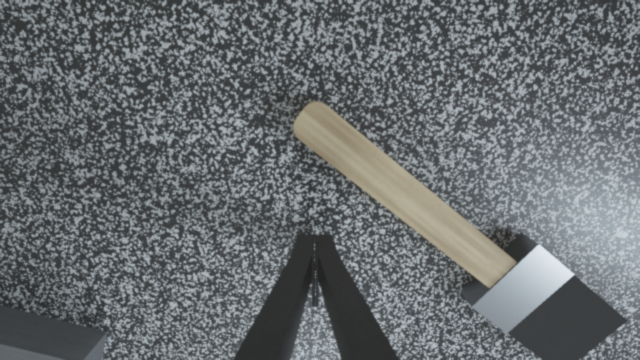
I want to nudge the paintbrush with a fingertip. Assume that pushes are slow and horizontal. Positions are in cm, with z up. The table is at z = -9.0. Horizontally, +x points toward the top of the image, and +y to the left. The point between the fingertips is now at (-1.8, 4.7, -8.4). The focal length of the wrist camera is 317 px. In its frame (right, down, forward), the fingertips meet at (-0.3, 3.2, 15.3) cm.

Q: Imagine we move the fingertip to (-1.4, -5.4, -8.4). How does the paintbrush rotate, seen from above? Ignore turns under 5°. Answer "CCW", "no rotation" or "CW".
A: CW
